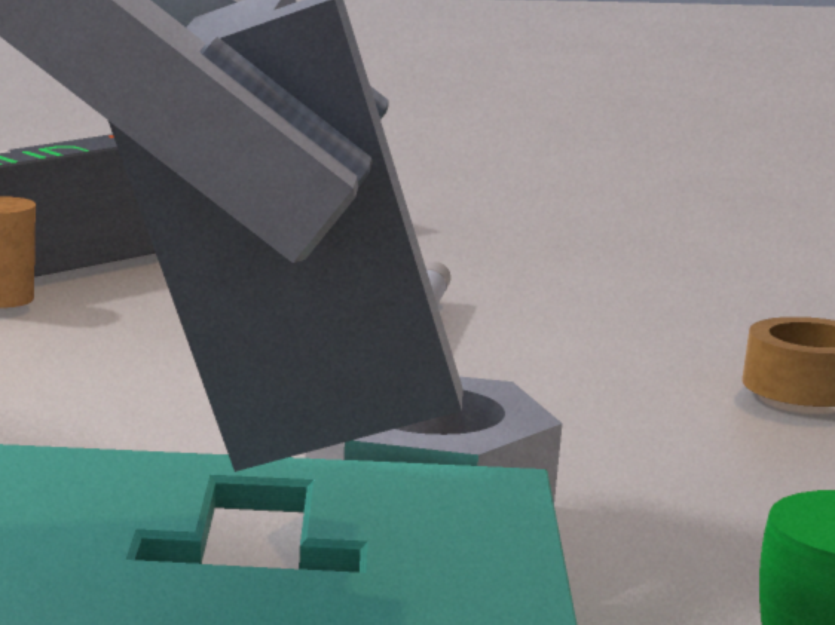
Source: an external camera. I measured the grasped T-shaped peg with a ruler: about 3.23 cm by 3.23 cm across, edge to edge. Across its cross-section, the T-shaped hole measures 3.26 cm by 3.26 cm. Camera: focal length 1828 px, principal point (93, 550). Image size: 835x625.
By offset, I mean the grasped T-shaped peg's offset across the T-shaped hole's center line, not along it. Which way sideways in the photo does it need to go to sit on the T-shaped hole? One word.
left

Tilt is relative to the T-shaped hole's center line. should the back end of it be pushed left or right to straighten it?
right

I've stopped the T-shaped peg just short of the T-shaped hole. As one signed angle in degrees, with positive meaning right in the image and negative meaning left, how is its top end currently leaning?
-20°

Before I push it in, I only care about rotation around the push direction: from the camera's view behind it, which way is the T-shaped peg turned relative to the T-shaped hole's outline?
Clockwise

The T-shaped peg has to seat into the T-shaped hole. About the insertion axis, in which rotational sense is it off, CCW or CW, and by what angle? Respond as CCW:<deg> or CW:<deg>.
CW:3

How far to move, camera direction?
4 mm away from the camera.

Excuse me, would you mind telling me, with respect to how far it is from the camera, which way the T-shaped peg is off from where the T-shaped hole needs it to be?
Too near the camera

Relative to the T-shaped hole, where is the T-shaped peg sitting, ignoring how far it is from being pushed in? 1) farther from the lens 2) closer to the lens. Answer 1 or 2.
2
